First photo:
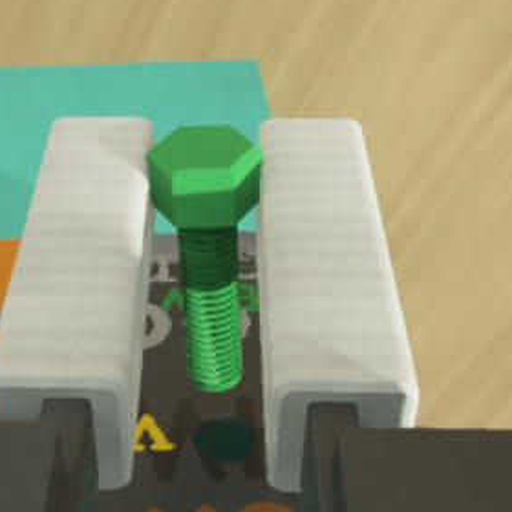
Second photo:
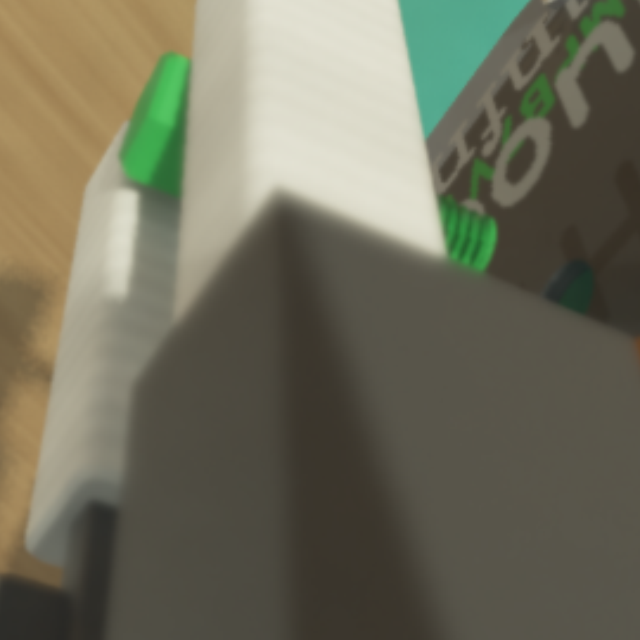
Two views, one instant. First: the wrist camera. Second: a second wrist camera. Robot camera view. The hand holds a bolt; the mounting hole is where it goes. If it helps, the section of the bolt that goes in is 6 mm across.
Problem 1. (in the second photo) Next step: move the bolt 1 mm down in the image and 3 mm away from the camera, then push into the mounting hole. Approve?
Not yet. That move goes the wrong way. Tilt the bolt's rear end 2° towards the camera, pivoting on its tip. Move the bolt 1 mm down in the image and 3 mm towards the camera. Then push it straight in.
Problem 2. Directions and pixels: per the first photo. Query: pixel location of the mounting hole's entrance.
[225, 437]
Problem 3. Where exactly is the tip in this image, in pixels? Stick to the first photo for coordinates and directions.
[215, 374]
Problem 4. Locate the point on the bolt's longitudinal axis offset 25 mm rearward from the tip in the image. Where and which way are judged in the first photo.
[204, 175]
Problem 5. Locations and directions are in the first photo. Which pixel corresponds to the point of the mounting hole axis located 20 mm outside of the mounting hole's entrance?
[228, 296]
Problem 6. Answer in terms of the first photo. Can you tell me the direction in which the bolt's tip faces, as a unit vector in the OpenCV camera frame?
[0.05, 0.82, 0.57]
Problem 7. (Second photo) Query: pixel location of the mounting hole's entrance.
[563, 301]
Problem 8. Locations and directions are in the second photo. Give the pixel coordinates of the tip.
[475, 252]
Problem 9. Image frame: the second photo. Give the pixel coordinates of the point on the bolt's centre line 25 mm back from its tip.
[181, 125]
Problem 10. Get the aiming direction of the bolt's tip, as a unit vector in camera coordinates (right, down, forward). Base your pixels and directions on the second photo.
[0.90, 0.38, 0.19]
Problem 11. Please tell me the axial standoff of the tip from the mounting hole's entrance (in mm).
7 mm
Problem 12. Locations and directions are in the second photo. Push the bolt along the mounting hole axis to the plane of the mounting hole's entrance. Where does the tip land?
[547, 285]
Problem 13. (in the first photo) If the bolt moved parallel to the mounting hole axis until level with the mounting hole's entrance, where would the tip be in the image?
[214, 417]
